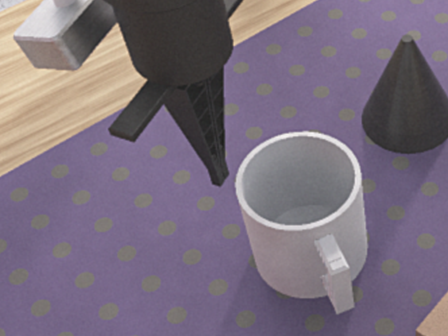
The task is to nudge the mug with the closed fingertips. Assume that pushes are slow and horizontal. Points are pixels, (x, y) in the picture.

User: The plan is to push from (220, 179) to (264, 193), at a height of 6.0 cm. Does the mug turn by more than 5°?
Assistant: No.
